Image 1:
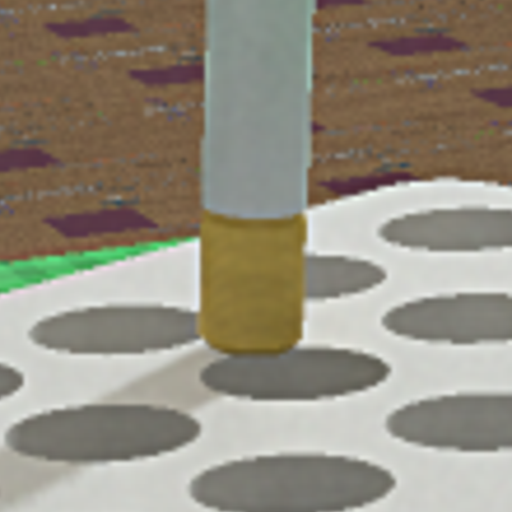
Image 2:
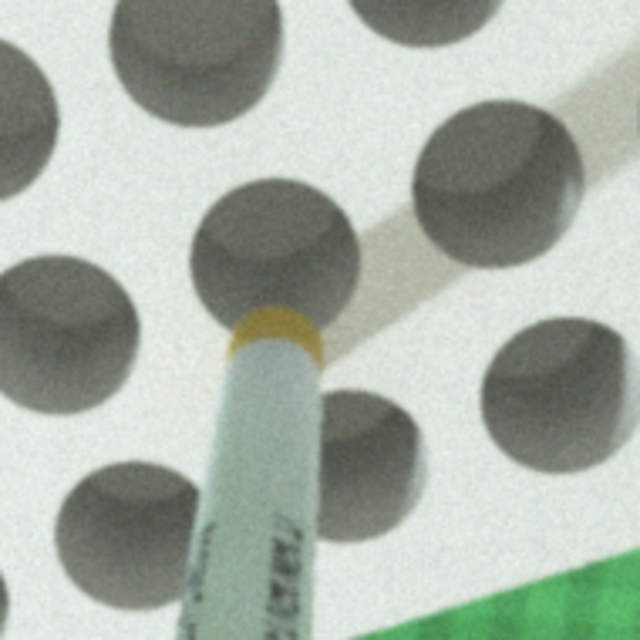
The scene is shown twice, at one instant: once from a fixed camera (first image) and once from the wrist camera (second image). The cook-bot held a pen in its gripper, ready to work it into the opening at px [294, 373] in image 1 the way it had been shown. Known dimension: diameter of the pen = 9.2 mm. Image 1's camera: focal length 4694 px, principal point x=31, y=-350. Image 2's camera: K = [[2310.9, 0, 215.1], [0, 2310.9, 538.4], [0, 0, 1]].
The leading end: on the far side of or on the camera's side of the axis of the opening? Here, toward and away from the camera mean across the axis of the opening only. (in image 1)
Far side
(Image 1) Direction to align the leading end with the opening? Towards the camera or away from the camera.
Towards
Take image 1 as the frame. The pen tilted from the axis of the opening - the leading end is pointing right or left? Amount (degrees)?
Left, 4°
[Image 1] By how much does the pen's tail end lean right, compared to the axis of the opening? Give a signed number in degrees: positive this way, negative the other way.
+4
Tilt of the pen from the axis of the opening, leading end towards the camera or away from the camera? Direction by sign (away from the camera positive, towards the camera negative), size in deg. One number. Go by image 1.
+1
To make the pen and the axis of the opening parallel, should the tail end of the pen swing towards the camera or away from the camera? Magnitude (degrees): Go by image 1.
Away, 1°
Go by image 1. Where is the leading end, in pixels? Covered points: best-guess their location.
x=250, y=345
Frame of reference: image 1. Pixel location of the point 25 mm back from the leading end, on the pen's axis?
x=258, y=66
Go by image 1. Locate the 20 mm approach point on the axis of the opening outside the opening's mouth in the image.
x=284, y=146
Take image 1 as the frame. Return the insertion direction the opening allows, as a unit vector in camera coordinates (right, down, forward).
[0.05, 0.99, 0.13]
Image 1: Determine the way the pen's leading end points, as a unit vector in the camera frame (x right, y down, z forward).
[-0.02, 0.99, 0.14]
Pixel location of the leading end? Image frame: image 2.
x=275, y=349
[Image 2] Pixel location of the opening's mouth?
x=274, y=261
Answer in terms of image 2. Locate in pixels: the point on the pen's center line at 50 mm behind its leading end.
x=256, y=522
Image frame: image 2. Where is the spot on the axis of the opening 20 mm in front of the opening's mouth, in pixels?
x=281, y=323
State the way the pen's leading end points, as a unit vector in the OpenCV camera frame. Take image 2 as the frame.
[0.05, -0.34, 0.94]
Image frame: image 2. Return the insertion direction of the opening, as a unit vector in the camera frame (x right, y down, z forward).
[-0.01, -0.38, 0.92]
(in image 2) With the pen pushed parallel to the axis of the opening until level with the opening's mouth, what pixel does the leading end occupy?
x=275, y=348
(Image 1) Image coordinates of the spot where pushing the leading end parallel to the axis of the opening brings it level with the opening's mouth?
x=250, y=349
